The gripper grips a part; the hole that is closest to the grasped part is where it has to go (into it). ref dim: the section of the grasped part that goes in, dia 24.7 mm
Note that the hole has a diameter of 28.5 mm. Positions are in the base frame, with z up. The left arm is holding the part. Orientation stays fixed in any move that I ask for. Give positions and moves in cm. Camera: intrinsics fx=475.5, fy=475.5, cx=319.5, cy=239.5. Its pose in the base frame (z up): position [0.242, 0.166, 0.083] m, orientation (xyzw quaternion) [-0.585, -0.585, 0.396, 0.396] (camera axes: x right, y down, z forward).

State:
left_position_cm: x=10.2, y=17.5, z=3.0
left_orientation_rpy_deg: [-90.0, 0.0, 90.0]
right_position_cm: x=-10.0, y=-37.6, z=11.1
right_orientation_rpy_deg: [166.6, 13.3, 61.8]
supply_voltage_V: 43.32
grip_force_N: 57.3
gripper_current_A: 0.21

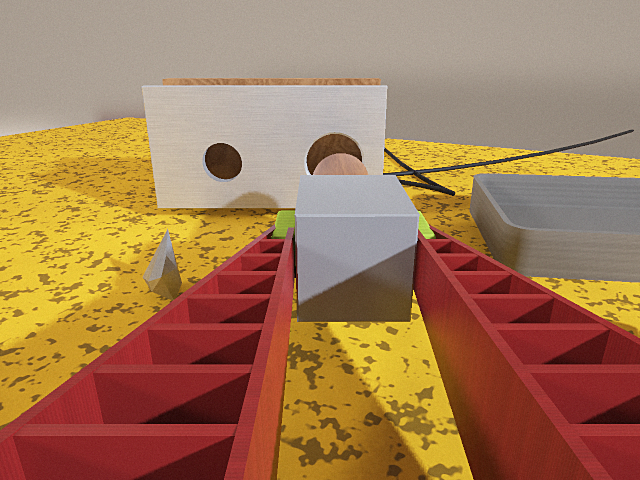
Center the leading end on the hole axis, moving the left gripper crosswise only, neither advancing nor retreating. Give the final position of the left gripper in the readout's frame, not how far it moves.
x=10.2, y=17.3, z=3.0
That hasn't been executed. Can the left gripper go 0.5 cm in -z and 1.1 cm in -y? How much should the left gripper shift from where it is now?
x=0.0, y=-1.1, z=-0.5
